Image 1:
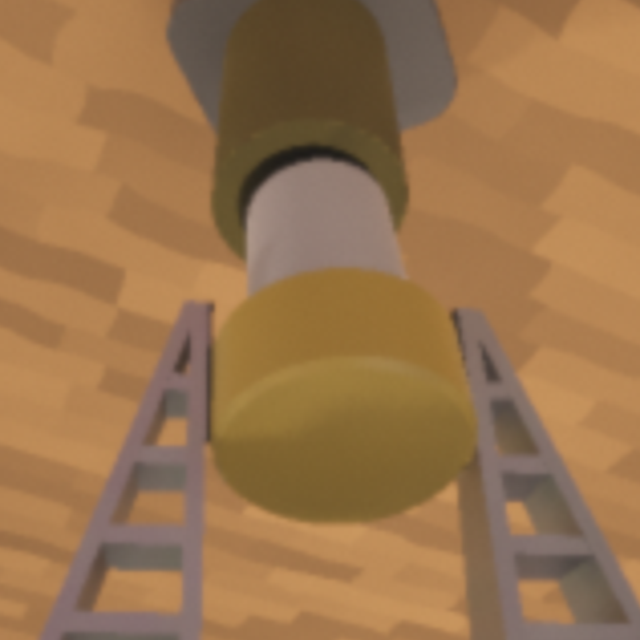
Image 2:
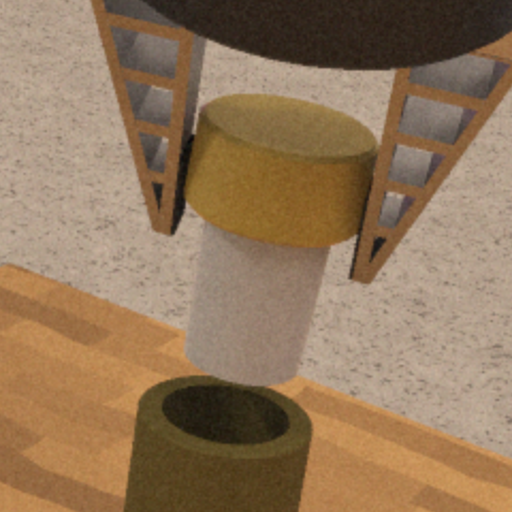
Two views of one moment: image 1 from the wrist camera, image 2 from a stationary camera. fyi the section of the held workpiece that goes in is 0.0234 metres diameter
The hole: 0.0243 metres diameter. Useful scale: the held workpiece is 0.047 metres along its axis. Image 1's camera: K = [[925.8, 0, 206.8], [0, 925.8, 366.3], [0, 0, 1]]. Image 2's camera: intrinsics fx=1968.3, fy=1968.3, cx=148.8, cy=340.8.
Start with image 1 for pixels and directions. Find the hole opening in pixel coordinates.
(308, 206)

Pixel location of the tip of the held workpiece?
(317, 219)

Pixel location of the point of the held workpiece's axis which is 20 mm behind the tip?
(327, 305)

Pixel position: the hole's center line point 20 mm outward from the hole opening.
(311, 284)

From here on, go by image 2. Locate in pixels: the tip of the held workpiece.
(241, 358)

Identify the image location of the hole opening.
(225, 414)

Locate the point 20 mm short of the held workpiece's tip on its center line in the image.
(261, 261)

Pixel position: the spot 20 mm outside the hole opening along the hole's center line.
(240, 317)

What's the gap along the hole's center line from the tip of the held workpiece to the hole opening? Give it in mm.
10 mm

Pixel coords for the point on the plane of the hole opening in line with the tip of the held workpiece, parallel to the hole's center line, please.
(233, 404)

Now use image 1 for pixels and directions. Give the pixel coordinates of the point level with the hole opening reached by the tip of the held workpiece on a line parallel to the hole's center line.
(316, 183)

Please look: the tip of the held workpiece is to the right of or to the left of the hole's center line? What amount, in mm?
1 mm right

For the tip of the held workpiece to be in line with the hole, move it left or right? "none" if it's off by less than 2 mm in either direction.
none

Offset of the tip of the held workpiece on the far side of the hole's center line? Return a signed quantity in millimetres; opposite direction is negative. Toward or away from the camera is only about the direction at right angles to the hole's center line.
-5

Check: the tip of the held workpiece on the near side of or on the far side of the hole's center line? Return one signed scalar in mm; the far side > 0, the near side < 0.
-5

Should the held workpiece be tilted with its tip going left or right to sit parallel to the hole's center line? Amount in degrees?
3° right

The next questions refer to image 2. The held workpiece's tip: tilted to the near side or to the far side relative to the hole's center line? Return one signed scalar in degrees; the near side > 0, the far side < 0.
0

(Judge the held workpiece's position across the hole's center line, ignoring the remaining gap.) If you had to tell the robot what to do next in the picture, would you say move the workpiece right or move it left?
I'd say move it left.

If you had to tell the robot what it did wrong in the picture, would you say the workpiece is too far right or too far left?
I'd say it's too far right.
